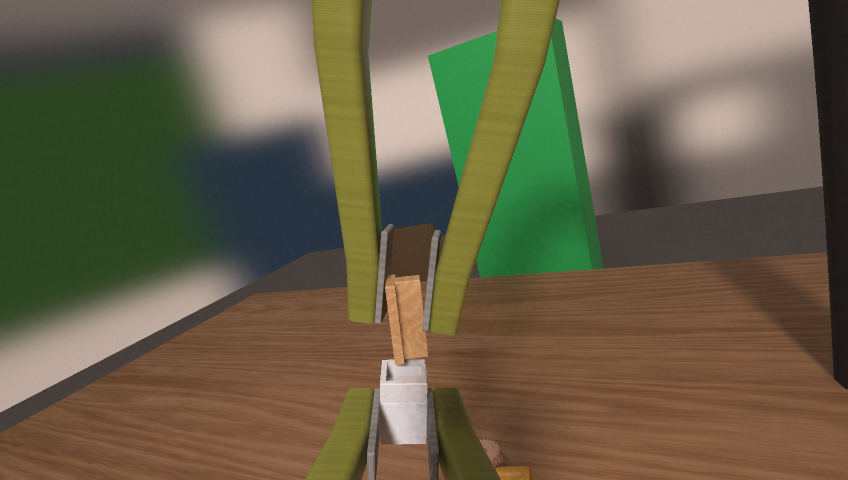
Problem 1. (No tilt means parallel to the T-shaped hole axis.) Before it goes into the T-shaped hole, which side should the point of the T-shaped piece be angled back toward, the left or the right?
It should be angled back toward the left.
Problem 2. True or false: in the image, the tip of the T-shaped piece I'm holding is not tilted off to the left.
True
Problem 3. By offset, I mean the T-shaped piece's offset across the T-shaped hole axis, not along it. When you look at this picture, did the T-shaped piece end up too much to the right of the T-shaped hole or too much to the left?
right
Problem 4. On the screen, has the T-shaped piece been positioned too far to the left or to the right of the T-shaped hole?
It has been positioned too far to the right.
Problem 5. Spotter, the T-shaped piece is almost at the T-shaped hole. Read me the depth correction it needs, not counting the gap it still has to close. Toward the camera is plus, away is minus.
+5.3 mm
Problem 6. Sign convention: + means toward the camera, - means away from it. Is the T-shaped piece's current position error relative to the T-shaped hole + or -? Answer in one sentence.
The error is -.
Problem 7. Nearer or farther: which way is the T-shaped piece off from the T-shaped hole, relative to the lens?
Farther
